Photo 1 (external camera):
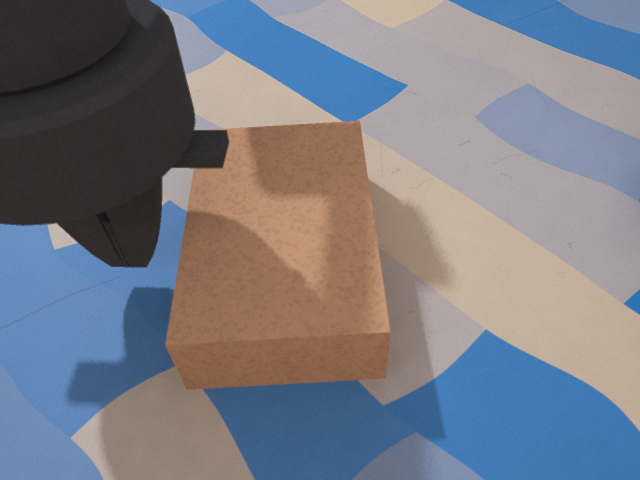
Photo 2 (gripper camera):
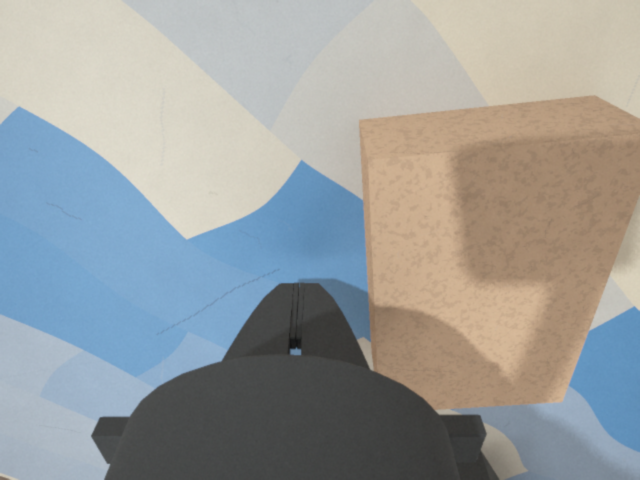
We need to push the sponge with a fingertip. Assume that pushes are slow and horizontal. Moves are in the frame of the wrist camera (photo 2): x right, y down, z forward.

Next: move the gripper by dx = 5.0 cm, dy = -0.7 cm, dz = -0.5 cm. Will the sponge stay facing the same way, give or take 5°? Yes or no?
Yes
